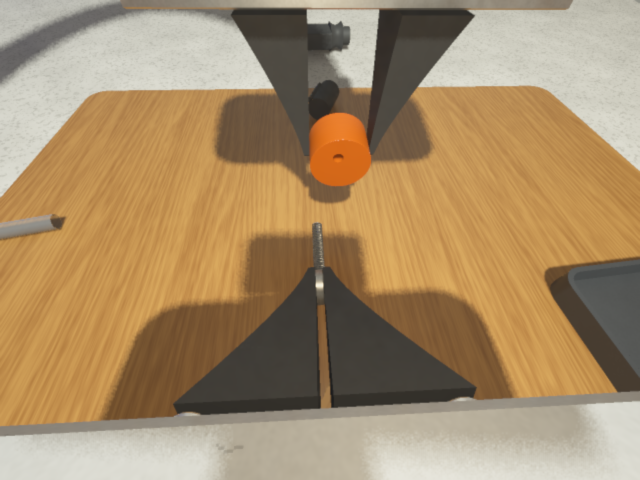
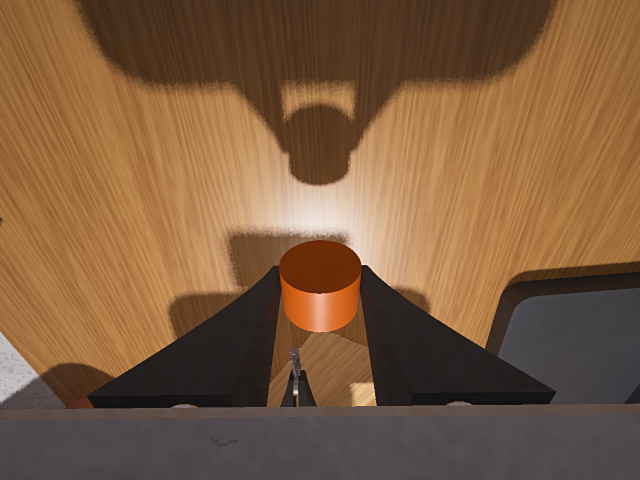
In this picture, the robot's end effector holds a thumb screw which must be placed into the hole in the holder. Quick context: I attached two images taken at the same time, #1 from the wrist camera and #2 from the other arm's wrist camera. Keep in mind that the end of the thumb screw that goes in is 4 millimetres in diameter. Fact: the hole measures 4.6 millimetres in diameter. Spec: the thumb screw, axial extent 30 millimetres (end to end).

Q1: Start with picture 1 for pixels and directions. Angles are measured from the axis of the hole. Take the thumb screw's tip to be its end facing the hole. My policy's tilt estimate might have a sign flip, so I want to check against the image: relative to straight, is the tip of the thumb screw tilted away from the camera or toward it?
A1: The tip is tilted toward the camera.
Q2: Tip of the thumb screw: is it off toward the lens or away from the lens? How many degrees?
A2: Toward the lens, 2°
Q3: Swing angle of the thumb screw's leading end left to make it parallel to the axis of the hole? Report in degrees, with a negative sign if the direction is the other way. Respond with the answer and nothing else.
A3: 0
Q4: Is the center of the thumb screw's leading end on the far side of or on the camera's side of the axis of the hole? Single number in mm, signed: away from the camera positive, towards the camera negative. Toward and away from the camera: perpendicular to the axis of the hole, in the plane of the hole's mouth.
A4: 3.6
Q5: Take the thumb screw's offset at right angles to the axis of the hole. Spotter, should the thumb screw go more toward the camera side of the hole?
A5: Yes
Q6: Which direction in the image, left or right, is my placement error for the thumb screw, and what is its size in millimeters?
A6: Left, 10.9 mm
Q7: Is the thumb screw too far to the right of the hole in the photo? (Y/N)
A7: N
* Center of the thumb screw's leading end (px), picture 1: [316, 224]
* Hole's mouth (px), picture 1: [338, 158]
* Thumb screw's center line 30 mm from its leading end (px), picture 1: [320, 301]
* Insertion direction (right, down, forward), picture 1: [-0.05, -0.85, 0.53]
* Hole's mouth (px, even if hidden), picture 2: [317, 309]
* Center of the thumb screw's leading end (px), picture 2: [294, 350]
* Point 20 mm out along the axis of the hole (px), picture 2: [318, 344]
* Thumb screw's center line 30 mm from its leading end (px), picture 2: [298, 383]
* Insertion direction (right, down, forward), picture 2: [-0.01, -0.82, -0.57]
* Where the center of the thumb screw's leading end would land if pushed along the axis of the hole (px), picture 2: [288, 300]
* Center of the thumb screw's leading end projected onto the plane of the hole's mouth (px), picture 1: [313, 166]
